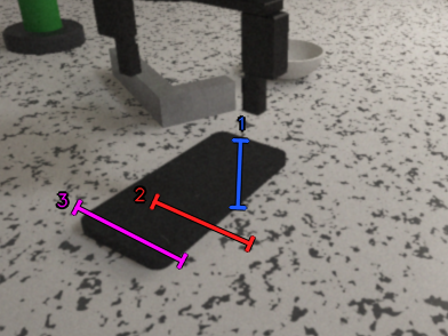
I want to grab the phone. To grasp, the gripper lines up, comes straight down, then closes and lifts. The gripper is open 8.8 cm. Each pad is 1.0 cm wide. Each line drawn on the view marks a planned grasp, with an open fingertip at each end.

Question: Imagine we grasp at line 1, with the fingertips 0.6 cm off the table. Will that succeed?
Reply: No
